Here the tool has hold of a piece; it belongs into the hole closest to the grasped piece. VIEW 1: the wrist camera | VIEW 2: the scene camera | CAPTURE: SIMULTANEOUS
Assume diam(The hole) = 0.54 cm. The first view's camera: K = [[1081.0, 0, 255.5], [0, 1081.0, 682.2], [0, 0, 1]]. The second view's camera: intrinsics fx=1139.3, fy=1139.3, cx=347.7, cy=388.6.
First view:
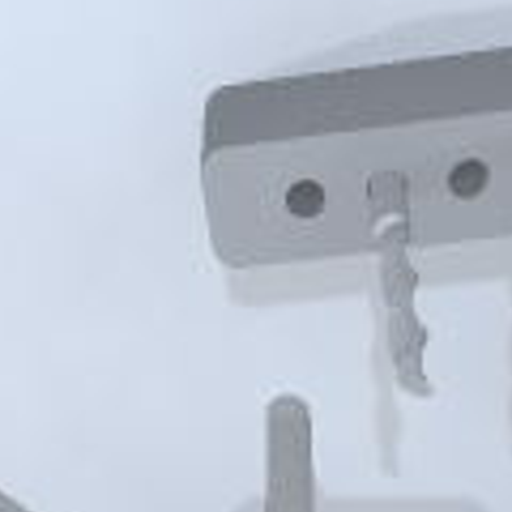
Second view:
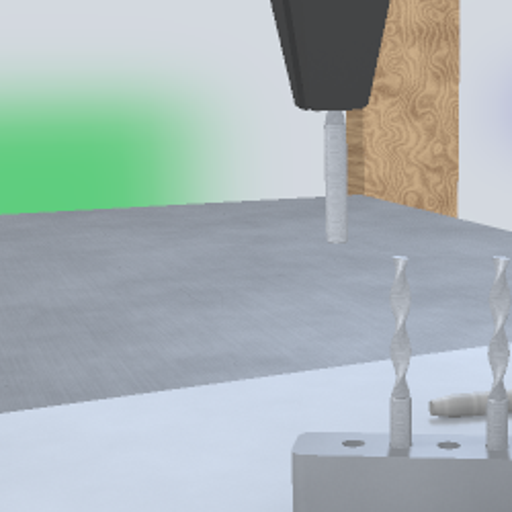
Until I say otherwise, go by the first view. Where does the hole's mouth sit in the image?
(305, 199)
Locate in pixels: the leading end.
(288, 410)
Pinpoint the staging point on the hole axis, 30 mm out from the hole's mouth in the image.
(312, 327)
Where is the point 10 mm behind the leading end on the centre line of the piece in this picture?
(289, 469)
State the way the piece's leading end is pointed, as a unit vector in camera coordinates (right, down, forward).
[0.01, -0.77, 0.64]
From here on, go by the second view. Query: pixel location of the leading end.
(337, 243)
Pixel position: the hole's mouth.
(353, 443)
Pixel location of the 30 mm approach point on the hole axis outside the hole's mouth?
(351, 316)
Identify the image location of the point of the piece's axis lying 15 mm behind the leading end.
(336, 174)
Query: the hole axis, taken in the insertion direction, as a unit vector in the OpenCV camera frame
[0.02, 0.96, 0.27]
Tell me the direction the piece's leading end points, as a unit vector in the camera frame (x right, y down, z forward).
[0.01, 0.97, 0.25]
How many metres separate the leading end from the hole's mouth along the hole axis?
0.0464 m
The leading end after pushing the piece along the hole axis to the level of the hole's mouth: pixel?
(340, 442)
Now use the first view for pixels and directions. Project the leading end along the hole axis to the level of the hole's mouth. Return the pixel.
(282, 196)
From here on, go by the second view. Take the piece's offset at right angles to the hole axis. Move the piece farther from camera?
No
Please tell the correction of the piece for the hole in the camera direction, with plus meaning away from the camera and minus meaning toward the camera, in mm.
-1.2 mm
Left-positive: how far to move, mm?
-2.9 mm
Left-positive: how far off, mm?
2.9 mm
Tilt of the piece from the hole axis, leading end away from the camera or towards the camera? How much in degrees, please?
1.3 degrees towards
